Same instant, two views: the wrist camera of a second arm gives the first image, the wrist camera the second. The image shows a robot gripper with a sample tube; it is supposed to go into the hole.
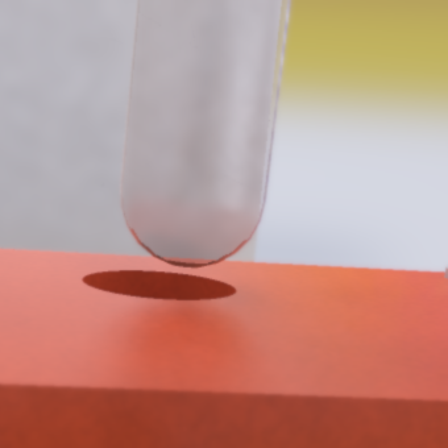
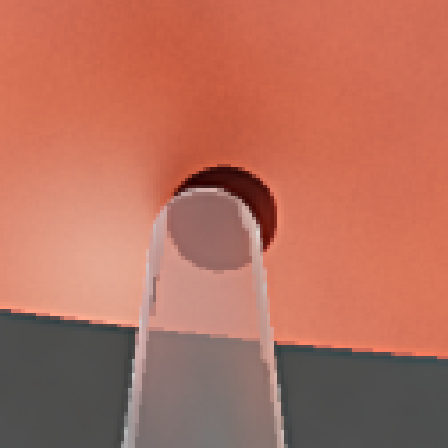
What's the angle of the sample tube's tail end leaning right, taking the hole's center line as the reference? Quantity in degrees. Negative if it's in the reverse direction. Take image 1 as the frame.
+1
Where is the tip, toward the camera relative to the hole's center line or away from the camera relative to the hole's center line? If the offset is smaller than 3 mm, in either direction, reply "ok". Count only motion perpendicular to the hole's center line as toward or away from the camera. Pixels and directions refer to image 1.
ok
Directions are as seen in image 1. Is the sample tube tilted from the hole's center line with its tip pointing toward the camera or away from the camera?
toward
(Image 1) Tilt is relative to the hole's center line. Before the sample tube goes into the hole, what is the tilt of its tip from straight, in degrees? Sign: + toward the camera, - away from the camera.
+4°
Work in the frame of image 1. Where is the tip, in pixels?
(185, 265)
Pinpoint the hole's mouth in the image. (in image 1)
(159, 284)
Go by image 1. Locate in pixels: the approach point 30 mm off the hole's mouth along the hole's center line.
(180, 12)
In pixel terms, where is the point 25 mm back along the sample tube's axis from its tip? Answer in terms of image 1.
(209, 43)
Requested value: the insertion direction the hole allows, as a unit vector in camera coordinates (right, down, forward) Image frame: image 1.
[-0.07, 0.96, 0.27]
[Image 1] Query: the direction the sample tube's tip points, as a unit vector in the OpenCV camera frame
[-0.09, 0.97, 0.21]
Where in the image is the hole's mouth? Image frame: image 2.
(222, 219)
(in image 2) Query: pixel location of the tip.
(205, 222)
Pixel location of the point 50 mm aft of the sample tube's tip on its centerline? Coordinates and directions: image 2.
(204, 381)
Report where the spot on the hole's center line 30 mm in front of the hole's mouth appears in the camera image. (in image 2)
(234, 289)
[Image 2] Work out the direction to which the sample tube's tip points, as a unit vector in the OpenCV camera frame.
[0.00, -0.26, 0.97]
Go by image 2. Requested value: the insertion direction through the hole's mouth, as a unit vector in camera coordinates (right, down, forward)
[-0.04, -0.21, 0.98]
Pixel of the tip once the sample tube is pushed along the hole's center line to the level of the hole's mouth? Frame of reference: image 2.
(204, 218)
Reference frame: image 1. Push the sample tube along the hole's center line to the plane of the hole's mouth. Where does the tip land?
(183, 285)
